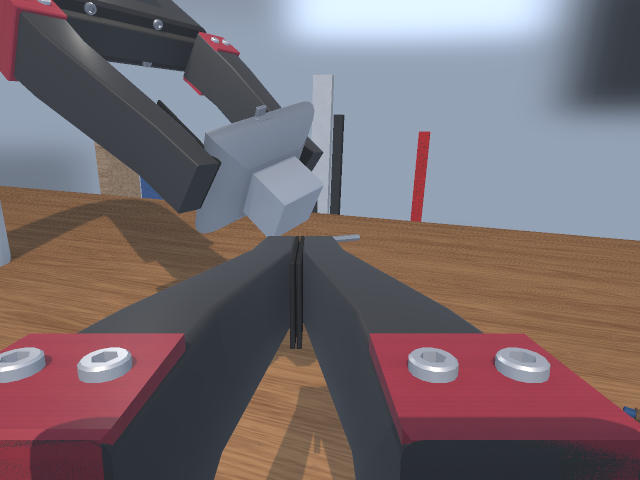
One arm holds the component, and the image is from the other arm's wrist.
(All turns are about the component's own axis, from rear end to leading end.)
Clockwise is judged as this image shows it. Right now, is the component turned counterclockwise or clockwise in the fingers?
counterclockwise
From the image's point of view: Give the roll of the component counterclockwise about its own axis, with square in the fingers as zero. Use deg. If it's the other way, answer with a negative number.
18
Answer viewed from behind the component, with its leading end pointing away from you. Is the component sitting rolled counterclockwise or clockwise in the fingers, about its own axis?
clockwise
